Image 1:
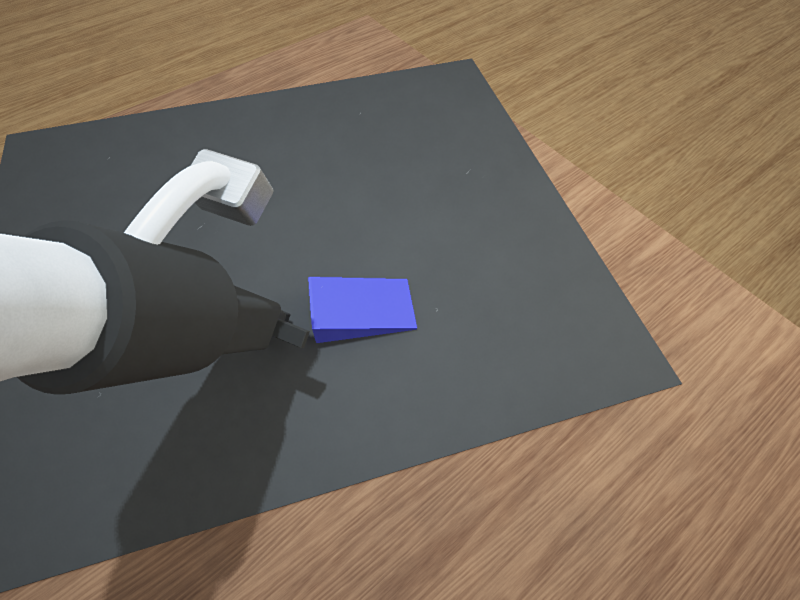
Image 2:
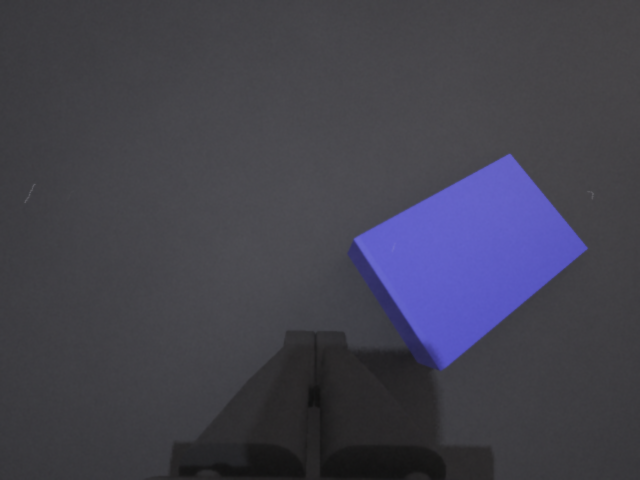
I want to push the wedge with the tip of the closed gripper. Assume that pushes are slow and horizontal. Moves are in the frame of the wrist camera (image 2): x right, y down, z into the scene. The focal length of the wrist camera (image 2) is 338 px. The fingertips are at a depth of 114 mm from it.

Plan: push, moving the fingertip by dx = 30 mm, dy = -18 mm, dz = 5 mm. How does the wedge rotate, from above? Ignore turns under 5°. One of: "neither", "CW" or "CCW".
neither
